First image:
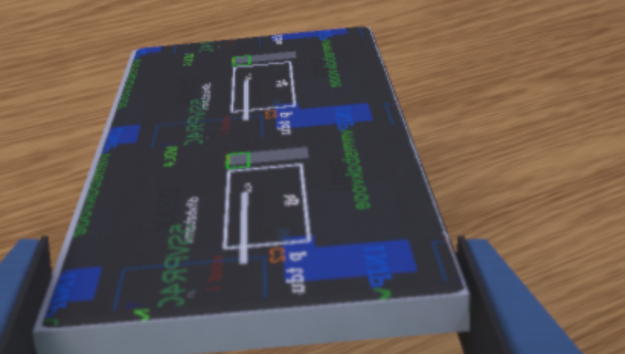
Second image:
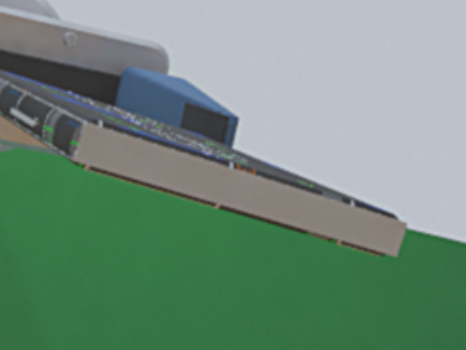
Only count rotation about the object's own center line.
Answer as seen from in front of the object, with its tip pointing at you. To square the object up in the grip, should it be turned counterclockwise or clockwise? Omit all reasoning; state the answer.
counterclockwise
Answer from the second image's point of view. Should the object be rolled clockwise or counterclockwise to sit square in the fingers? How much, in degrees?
6° counterclockwise
